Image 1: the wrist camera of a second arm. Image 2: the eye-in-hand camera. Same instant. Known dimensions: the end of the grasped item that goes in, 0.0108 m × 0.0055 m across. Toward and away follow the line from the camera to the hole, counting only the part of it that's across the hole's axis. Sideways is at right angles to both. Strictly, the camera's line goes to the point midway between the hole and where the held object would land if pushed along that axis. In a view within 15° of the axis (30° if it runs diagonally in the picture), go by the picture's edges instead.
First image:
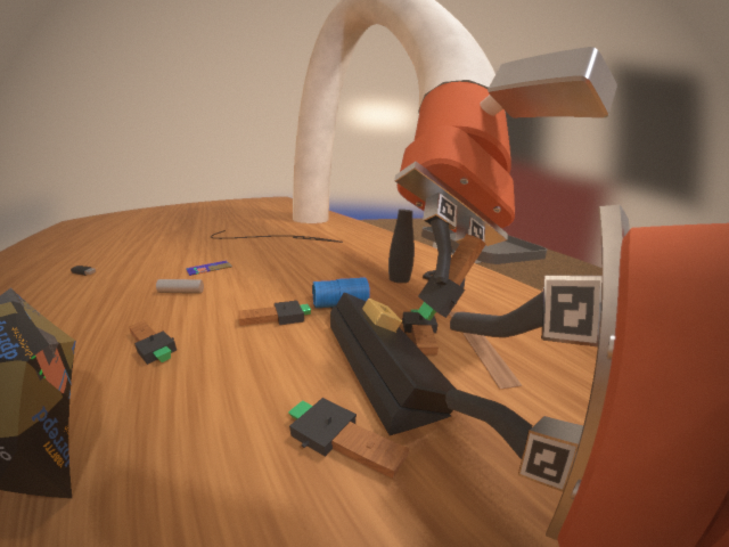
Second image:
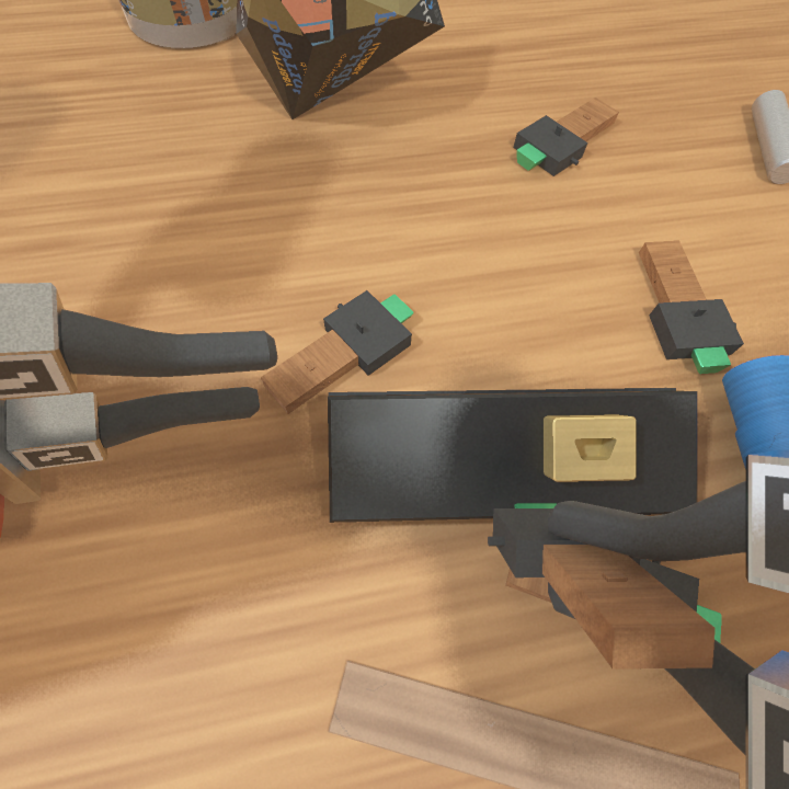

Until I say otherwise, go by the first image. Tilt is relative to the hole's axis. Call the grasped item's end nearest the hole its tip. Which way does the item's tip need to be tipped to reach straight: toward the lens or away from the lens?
Away from the lens, by 2.3°.

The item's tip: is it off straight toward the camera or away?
Toward, by 2.3°.

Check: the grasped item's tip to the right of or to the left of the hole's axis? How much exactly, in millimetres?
right, 22.7 mm

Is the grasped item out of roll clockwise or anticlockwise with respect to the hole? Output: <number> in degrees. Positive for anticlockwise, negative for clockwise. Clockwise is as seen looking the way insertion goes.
-1.3

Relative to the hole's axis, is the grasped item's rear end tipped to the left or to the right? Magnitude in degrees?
right, 3.3°

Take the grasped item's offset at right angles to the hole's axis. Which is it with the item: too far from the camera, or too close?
Too close to the camera, 6.2 mm.
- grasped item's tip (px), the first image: [424, 316]
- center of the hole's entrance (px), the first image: [385, 309]
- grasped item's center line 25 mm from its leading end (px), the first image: [448, 281]
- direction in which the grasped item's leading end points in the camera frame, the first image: [-0.55, 0.83, 0.10]
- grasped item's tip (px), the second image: [535, 514]
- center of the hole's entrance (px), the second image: [595, 449]
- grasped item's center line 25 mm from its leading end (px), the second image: [576, 556]
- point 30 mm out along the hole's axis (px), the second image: [659, 468]
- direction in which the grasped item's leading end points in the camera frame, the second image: [-0.04, -0.09, 1.00]
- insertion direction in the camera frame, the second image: [-0.04, -0.02, 1.00]
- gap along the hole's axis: 9.8 mm
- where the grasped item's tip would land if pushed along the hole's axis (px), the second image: [523, 504]
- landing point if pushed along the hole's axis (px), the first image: [415, 330]

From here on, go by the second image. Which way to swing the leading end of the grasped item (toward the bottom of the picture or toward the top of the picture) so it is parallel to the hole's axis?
down
